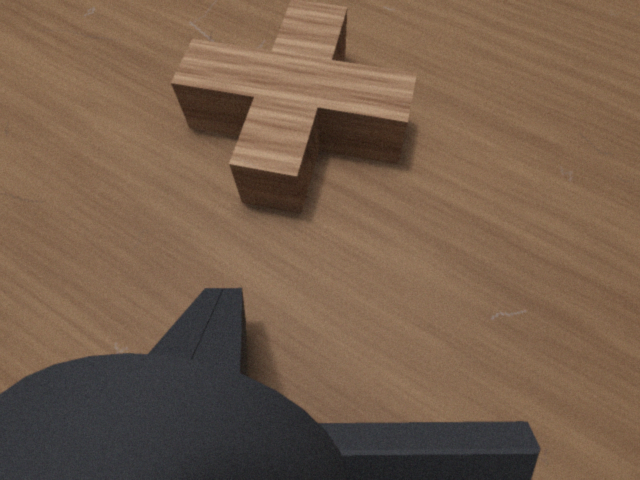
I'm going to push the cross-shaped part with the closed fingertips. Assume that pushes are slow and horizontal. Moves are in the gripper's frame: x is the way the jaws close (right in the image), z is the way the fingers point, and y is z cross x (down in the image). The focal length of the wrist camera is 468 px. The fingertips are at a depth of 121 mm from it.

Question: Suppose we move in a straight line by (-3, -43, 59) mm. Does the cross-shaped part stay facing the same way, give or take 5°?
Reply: No.
